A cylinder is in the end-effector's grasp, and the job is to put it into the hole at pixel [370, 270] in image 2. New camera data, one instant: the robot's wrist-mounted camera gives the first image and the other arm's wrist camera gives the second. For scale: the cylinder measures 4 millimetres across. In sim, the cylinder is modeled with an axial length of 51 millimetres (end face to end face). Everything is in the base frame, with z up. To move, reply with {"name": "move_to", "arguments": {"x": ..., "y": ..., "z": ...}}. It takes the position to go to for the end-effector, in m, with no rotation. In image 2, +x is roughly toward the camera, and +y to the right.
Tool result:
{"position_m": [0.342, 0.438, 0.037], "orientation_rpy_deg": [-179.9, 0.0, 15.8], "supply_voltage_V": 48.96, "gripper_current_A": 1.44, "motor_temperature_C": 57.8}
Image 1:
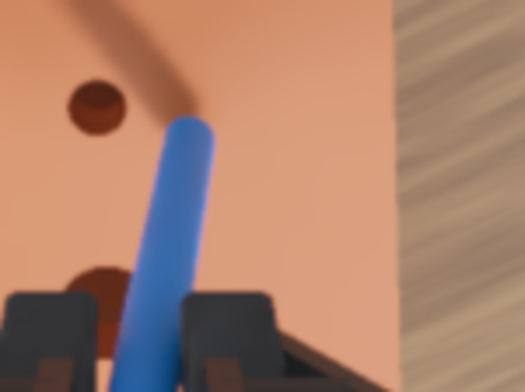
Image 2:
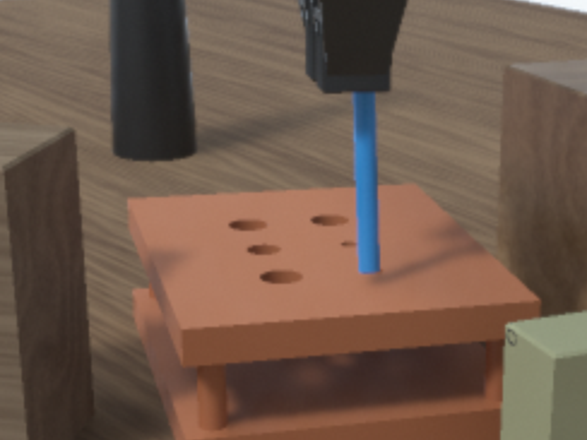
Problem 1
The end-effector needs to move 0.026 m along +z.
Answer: {"name": "move_to", "arguments": {"x": 0.342, "y": 0.438, "z": 0.063}}

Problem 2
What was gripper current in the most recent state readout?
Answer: 1.44 A
